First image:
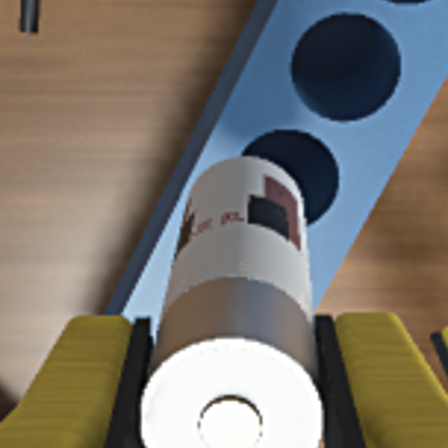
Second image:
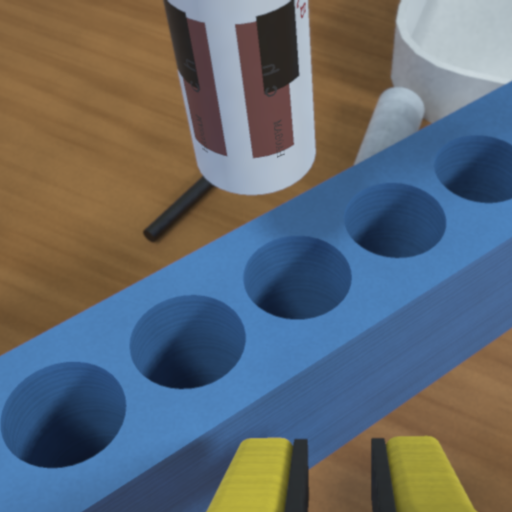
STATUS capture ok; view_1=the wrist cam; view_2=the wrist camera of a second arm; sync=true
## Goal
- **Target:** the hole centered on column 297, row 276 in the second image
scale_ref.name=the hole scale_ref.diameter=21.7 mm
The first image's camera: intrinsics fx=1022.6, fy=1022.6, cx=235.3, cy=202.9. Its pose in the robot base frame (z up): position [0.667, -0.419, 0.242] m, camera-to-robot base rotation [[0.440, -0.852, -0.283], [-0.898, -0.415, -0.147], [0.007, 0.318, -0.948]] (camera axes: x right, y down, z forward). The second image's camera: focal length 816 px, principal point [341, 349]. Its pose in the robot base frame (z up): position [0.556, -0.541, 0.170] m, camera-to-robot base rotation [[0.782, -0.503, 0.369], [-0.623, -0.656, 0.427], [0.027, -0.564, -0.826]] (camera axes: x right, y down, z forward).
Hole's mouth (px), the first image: [286, 180]
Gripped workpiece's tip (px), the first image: [244, 212]
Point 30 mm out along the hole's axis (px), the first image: [295, 231]
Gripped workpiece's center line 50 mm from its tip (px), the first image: [236, 341]
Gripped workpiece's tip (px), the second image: [256, 154]
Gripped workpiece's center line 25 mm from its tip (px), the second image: [239, 28]
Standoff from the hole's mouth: 26.5 mm
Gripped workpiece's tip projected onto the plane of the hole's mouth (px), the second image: [263, 252]
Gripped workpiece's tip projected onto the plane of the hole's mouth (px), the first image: [242, 169]
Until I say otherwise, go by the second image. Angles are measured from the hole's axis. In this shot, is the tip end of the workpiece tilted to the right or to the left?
It's tilted to the right.
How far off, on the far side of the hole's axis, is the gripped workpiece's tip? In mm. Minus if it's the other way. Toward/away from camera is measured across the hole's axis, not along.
6.6
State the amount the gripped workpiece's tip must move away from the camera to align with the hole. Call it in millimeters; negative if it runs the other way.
-6.6
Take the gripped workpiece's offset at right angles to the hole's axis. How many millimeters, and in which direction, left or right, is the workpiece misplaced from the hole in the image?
6.5 mm, left
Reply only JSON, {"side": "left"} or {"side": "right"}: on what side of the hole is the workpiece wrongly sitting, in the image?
{"side": "left"}
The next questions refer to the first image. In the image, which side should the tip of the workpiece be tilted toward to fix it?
Left
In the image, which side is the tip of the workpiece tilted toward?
Right
